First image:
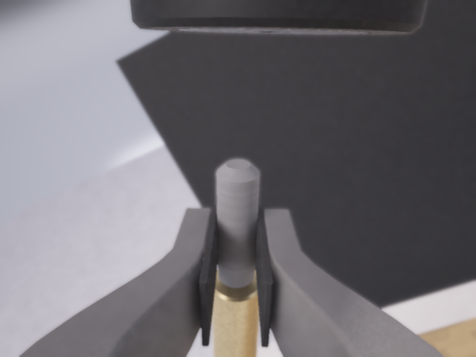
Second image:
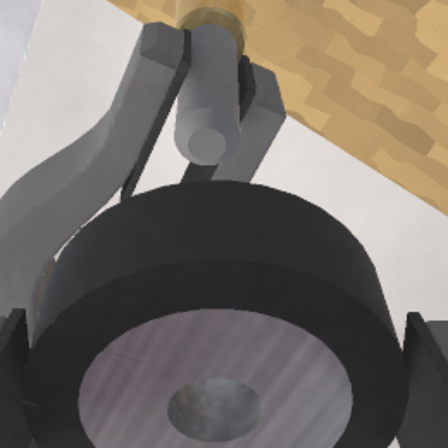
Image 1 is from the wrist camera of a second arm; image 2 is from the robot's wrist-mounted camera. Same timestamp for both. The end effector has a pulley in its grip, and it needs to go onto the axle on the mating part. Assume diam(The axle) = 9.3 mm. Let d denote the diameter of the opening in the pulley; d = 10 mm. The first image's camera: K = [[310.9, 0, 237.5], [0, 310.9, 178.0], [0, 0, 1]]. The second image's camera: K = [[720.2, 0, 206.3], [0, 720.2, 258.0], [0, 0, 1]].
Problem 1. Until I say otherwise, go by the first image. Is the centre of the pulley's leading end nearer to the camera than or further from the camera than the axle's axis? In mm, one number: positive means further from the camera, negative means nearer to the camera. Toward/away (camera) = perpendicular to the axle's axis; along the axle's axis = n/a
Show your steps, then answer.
The first image: leading end at [271, 32], axle at [238, 163]
The second image: leading end at [213, 320], axle at [206, 145]
Let g be the gap along the axis, d the offset away from the first image's camera, and s the offset to the right in the first image
s ≈ 5.0 mm
In the first image it looks 20.0 mm out along the axis: 0.91 g + 0.42 d - 0.02 s = 20.0
In the second image it looks 20.6 mm out along the axis: 0.52 g - 0.77 d + 0.37 s = 20.6
Solving: g = 25.4 mm, d = -7.2 mm
Answer: -7.2

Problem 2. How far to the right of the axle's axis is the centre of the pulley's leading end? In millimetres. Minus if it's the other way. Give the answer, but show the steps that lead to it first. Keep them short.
Leading end at [271, 32], axle at [238, 163]
Gap along the axis ≈ 25.4 mm
Pushed straight on, it lands at [262, 180]
Its miss has a component of 25.0 px to the right
Scale that way ≈ 5.02 px/mm
Offset = 25.0 / 5.02 = 5.0 mm
Answer: 5.0

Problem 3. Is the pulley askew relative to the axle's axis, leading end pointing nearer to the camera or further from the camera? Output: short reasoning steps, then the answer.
If it were straight, the pulley would be seen about 88° from end-on
It's seen about 91° from end-on
Its tail end leans 91 - 88 = 3° further from the camera, so its leading end points nearer to the camera
Answer: nearer
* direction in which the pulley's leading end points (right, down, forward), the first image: [-0.02, 0.91, 0.41]
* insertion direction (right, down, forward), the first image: [-0.01, 0.89, 0.46]
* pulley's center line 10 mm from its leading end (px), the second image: [214, 382]
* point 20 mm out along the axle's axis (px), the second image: [204, 234]
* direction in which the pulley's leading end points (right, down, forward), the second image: [-0.01, -0.61, 0.80]
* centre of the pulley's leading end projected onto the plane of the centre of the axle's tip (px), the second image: [214, 196]
